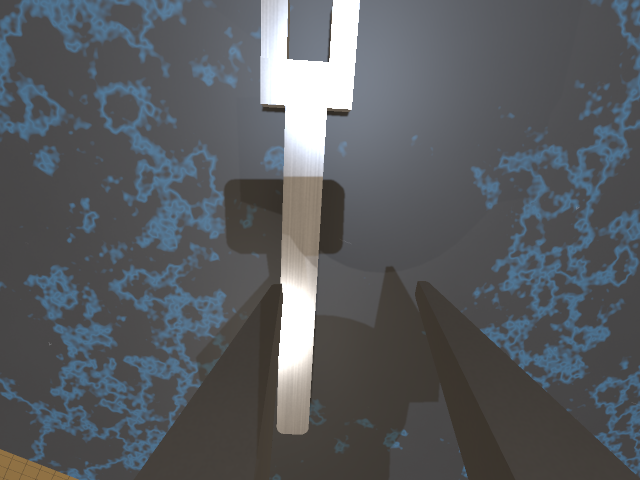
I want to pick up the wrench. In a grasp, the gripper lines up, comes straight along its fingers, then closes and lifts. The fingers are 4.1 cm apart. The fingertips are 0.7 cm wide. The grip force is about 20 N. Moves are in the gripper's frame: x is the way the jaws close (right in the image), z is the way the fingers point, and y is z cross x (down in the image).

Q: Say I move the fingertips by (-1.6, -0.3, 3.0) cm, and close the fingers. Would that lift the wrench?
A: Yes
